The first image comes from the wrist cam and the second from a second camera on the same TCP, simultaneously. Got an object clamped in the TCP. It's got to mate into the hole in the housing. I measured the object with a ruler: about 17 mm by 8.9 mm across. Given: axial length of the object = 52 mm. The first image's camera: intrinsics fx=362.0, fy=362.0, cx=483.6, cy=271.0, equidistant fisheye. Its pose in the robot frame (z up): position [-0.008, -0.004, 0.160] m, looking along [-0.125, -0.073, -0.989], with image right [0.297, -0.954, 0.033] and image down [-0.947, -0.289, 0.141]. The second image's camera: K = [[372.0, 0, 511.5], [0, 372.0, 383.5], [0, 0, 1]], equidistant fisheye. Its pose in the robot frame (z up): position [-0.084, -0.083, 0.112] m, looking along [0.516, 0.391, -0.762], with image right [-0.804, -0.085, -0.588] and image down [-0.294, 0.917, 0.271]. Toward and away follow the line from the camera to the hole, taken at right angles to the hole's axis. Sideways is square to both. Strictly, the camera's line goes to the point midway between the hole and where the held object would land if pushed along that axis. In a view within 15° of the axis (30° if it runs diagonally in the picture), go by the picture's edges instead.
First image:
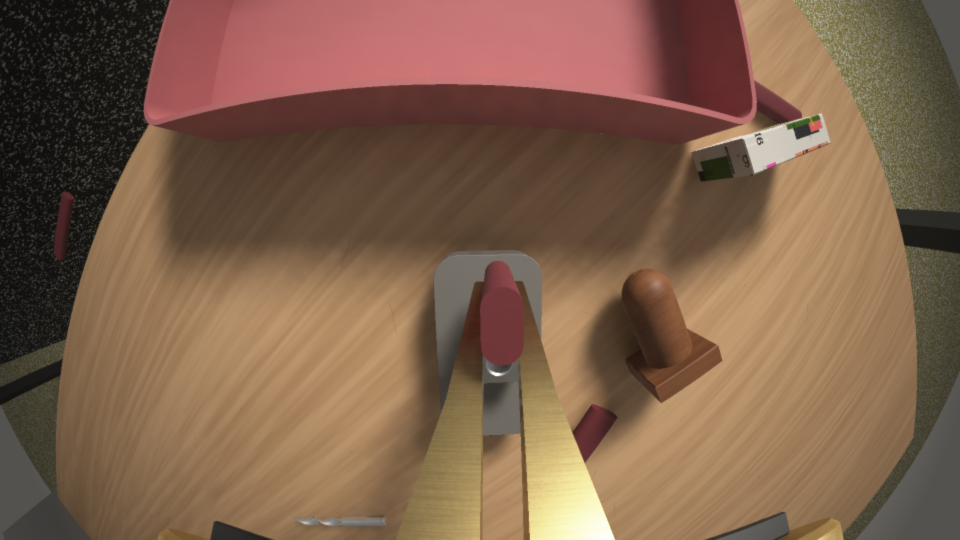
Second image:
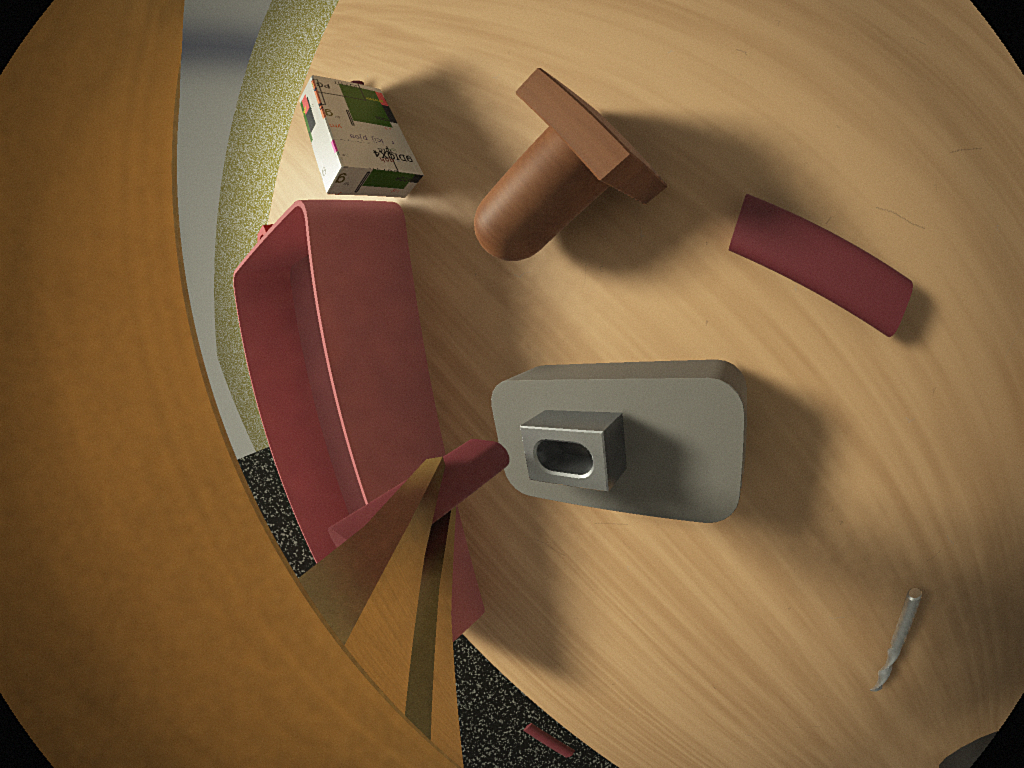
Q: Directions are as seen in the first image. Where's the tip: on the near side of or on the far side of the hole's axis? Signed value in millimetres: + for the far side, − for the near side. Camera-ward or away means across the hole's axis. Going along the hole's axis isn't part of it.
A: -24.8
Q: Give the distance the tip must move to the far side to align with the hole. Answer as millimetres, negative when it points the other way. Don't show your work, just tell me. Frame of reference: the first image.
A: 24.8
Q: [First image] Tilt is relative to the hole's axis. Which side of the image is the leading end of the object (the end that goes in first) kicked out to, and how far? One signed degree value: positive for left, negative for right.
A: -3°
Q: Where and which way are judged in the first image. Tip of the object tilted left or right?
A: Right
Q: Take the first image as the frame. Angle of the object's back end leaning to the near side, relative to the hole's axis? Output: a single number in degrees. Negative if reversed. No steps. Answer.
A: 1
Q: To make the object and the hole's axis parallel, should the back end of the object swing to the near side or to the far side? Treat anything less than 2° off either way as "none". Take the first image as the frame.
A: none
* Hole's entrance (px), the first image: (499, 352)
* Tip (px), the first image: (497, 285)
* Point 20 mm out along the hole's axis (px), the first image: (504, 374)
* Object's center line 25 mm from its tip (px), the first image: (499, 300)
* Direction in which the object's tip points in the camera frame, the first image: [0.02, -0.13, 0.99]
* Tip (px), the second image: (487, 453)
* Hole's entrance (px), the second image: (562, 458)
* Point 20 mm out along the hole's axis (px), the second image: (519, 495)
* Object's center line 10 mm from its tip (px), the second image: (465, 468)
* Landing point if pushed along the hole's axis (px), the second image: (490, 451)
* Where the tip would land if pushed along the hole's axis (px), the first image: (497, 284)
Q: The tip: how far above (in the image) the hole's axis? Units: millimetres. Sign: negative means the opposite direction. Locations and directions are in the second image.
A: 13.9
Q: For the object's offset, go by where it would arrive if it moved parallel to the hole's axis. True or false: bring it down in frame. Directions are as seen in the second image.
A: True
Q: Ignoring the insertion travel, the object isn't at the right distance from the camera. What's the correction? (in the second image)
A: Bring it closer to the camera.
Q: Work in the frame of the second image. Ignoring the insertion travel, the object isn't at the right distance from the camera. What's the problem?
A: It's too far from the camera.
